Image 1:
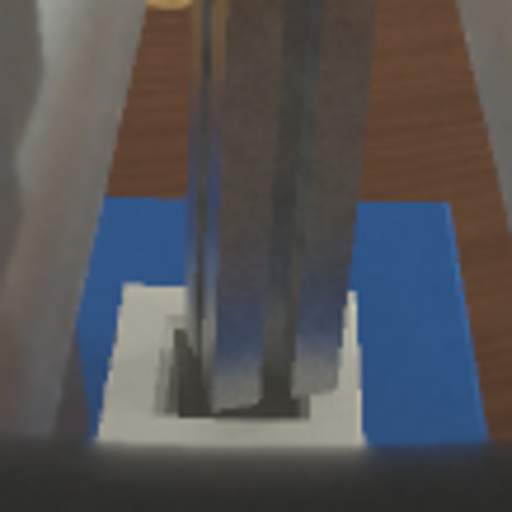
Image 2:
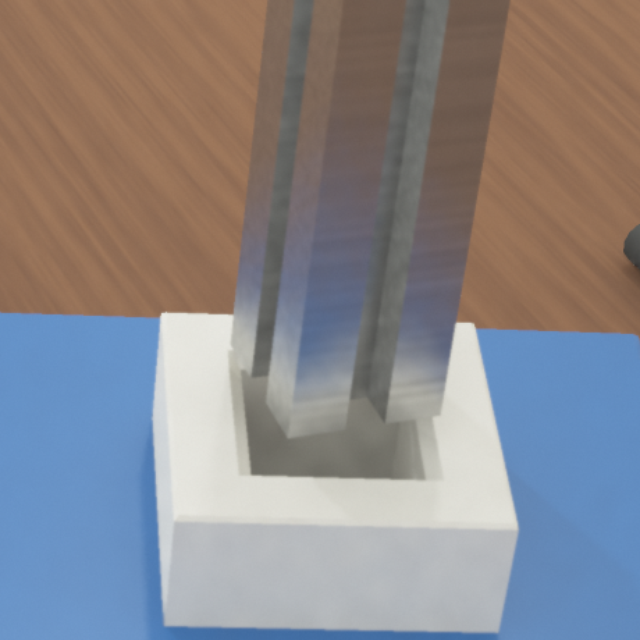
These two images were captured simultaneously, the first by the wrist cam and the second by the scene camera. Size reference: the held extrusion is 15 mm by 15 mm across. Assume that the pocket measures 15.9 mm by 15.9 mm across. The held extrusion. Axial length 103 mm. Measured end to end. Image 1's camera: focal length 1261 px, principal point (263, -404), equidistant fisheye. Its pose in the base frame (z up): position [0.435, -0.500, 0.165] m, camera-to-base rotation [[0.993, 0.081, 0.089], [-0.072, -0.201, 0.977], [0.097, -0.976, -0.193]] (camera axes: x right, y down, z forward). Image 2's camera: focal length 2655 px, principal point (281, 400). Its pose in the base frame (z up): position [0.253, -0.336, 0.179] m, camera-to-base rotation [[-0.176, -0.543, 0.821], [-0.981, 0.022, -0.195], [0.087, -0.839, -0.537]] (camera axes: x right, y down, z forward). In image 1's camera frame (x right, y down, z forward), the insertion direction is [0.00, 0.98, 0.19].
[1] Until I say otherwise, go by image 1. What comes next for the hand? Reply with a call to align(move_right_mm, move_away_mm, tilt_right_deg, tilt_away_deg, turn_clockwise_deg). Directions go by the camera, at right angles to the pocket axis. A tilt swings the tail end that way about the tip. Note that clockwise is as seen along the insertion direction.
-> align(-2.9, 0.3, -2, 1, 17)
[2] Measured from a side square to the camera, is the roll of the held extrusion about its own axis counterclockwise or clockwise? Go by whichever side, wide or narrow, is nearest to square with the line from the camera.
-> counterclockwise
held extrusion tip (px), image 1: (258, 358)
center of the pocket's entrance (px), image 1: (234, 366)
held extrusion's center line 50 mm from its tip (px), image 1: (279, 20)
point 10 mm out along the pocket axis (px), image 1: (233, 310)
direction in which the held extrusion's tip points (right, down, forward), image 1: [-0.04, 0.98, 0.20]
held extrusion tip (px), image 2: (334, 379)
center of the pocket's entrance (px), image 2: (332, 413)
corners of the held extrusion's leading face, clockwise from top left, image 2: (230, 344), (377, 324), (440, 415), (287, 438)
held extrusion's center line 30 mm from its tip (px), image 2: (373, 94)
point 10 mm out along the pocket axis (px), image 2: (344, 326)
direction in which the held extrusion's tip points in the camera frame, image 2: [-0.10, 0.81, 0.58]
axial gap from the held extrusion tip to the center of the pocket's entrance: 1.7 mm
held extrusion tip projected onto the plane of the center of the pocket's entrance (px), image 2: (332, 394)
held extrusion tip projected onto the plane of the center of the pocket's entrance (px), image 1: (258, 367)
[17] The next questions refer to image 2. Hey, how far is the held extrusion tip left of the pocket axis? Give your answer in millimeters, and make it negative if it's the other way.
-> 0.3
